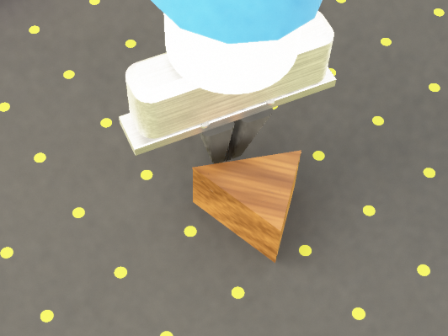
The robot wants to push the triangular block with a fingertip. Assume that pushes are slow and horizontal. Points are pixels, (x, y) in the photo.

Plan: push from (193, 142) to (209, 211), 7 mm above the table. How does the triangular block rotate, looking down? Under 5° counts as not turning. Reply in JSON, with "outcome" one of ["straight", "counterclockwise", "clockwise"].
{"outcome": "counterclockwise"}
